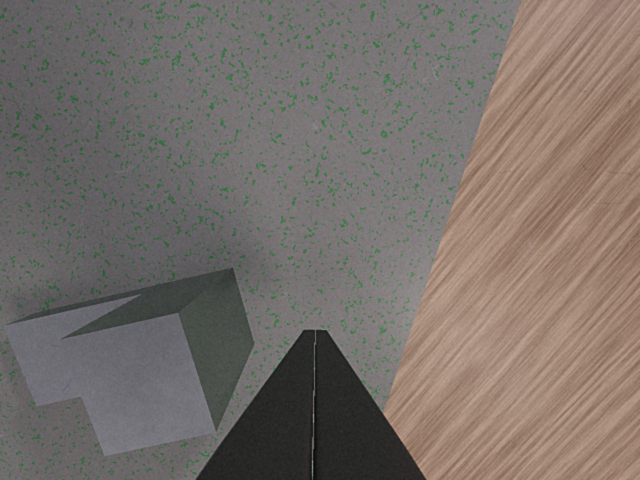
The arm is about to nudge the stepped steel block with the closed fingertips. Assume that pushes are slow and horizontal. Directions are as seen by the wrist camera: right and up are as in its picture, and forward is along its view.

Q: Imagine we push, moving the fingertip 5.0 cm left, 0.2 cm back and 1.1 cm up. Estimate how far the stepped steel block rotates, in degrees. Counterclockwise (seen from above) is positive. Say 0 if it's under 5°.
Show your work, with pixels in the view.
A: The push goes from [314, 347] to [176, 318].
In the view, it goes mostly left.
The center of mass is at [153, 342]. Projected to the push's height, it's at [132, 360].
The push's line passes above the center of mass.
Pushing left, above the center of mass, turns it counterclockwise.
Answer: 8

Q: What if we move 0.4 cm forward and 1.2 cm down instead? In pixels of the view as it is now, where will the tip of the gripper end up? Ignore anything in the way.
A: [315, 375]

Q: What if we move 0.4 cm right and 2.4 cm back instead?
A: [327, 377]
